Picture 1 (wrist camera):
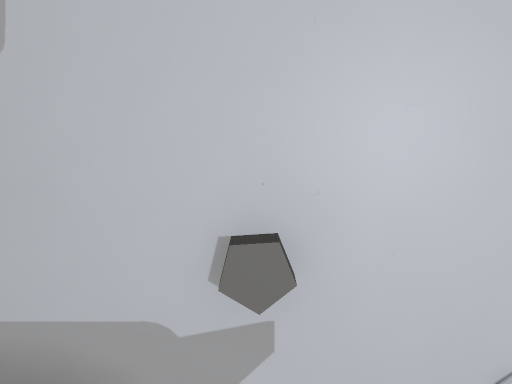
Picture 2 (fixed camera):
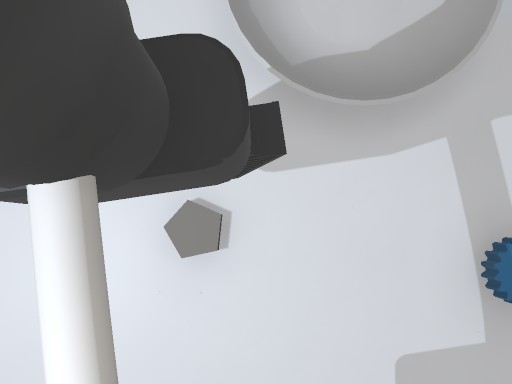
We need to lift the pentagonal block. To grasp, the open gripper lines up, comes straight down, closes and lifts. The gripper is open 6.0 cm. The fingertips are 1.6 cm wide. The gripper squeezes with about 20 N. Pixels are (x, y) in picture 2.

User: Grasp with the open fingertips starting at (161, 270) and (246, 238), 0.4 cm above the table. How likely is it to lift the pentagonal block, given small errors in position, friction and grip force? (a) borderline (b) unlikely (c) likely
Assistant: c
